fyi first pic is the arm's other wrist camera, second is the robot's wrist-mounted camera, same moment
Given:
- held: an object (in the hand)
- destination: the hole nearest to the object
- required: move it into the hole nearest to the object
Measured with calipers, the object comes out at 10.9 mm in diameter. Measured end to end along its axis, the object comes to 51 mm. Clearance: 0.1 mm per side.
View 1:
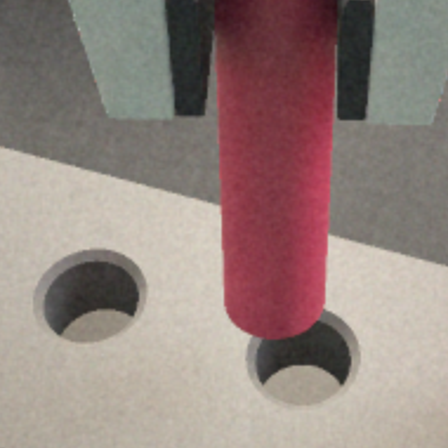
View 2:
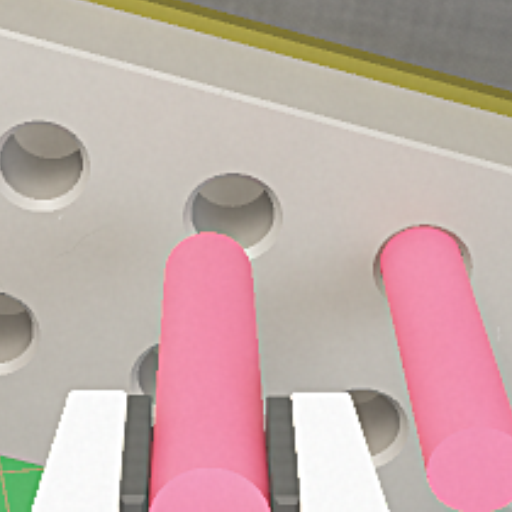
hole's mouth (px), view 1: [303, 356]
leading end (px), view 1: [274, 298]
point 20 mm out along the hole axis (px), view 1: [306, 261]
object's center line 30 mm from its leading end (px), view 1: [276, 87]
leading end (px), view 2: [208, 274]
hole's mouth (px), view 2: [232, 218]
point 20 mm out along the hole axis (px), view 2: [236, 306]
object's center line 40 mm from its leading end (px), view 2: [209, 456]
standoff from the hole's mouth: 13.0 mm
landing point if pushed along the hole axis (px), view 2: [208, 219]
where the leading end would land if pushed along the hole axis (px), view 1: [274, 357]
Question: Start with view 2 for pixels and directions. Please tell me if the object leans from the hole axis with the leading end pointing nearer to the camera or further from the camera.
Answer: further
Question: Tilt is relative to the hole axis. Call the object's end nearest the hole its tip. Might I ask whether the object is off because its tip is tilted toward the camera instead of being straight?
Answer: No
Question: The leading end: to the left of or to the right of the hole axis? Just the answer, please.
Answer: left
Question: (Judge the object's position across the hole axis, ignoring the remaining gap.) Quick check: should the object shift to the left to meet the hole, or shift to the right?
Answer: It should shift to the right.
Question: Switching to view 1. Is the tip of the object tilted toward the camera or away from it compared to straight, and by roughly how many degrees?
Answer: Toward the camera, 9°
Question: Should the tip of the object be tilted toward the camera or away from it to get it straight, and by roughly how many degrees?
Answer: Away from the camera, 9°
